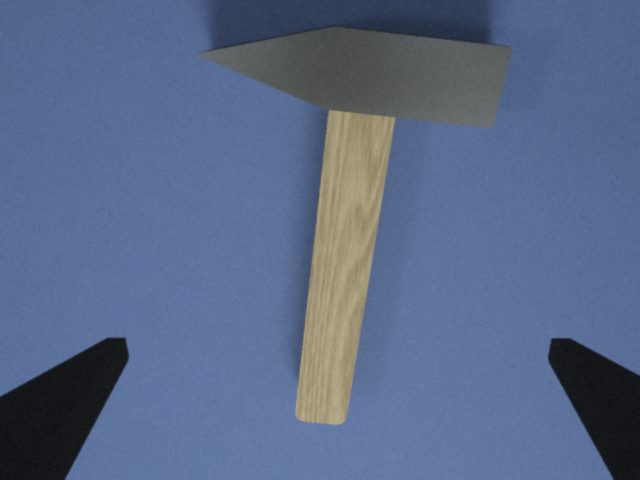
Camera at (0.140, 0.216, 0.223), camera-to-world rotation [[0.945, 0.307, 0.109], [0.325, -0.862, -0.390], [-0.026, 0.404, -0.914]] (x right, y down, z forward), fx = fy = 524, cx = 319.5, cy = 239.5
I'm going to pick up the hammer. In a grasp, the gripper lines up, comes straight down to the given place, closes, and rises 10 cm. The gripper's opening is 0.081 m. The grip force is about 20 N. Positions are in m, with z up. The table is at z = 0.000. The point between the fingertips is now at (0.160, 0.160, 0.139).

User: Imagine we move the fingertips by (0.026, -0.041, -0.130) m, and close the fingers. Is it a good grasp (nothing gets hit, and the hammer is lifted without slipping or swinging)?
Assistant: No.

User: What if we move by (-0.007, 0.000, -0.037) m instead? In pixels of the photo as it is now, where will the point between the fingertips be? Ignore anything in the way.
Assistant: (308, 253)

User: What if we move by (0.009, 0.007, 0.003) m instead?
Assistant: (394, 340)
